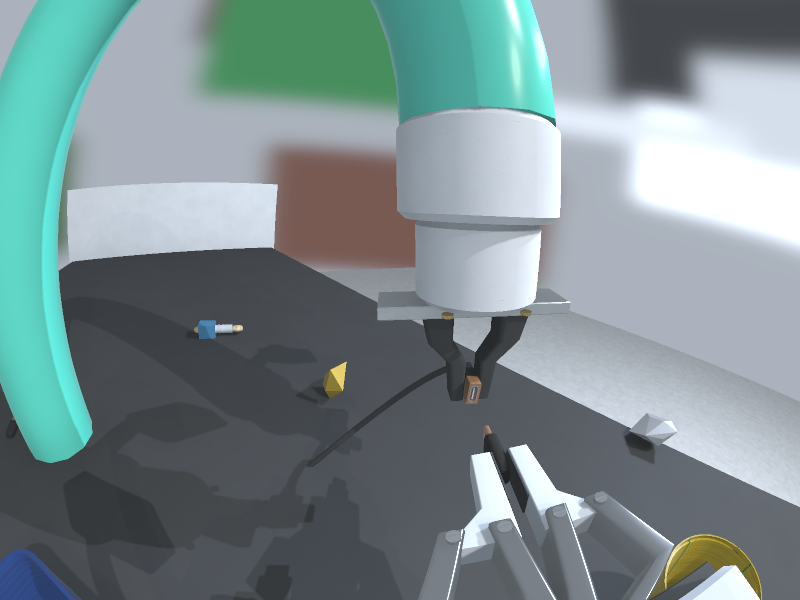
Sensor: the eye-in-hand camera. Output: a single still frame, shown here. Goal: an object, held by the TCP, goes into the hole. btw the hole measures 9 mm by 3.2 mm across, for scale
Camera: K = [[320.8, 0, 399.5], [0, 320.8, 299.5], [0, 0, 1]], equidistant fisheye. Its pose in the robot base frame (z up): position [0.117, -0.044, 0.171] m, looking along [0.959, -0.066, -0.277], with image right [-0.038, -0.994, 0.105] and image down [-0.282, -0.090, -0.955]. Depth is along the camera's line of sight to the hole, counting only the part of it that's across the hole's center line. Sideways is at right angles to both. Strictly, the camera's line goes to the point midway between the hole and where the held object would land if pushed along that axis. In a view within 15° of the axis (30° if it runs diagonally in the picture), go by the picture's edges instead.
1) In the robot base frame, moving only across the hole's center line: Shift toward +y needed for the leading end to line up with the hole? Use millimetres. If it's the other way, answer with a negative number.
0.4
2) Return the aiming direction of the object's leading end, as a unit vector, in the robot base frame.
[1.00, 0.00, 0.00]
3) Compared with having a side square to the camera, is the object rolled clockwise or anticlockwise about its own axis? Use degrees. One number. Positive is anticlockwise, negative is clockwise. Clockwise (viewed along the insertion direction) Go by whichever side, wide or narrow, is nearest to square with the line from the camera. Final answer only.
-19
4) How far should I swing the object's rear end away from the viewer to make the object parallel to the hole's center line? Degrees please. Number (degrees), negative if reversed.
1
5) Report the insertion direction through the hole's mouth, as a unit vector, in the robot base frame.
[1.00, 0.00, 0.01]
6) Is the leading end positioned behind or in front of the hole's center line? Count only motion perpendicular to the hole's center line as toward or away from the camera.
Behind
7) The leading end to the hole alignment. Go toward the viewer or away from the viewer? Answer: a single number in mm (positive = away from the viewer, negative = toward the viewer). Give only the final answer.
-3.2
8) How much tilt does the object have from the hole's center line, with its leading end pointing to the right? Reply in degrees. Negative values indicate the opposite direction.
0
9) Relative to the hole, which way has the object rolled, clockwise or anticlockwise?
Anticlockwise
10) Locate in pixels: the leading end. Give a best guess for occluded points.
[485, 432]
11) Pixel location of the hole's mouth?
[473, 394]
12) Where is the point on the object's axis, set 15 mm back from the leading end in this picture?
[495, 455]
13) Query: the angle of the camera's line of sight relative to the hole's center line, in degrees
37
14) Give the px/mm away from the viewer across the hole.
1.6
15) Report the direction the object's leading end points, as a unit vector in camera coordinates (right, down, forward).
[-0.04, -0.28, 0.96]
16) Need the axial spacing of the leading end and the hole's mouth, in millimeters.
25.3
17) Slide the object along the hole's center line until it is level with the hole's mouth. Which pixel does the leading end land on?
[472, 400]
